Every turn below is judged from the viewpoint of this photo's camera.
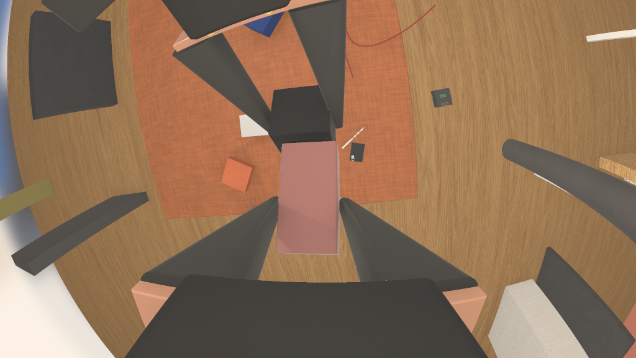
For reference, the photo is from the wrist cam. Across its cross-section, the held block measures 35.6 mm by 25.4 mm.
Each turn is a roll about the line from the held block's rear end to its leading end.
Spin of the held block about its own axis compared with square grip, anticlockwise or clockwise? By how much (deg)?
Anticlockwise, 9°
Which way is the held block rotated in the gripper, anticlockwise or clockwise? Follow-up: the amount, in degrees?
Anticlockwise, 9°
